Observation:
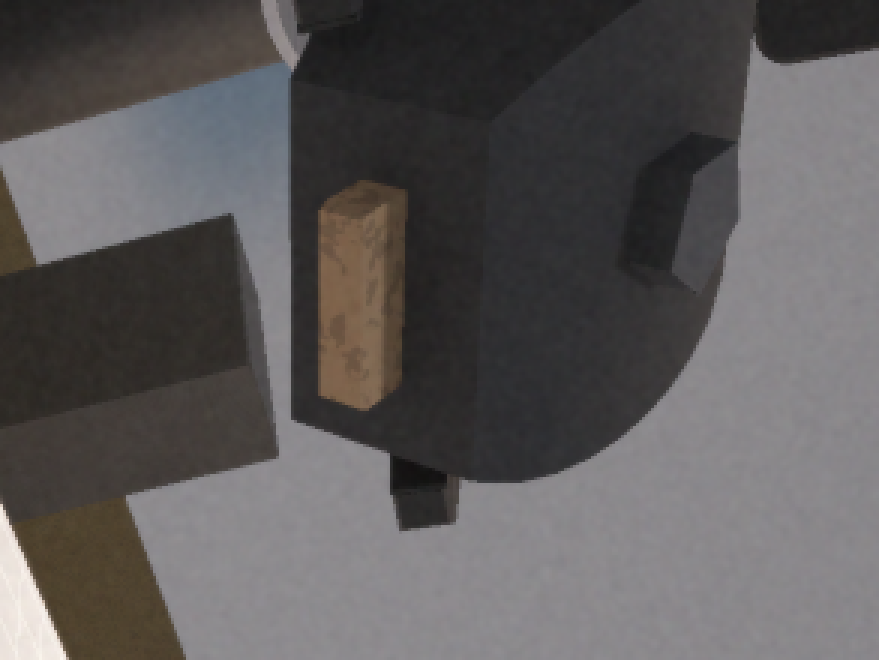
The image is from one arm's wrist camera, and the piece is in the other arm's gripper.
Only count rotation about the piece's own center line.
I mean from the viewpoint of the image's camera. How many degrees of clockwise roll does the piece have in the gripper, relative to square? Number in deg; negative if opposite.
13
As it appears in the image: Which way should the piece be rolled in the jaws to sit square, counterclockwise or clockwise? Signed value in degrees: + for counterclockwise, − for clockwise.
13
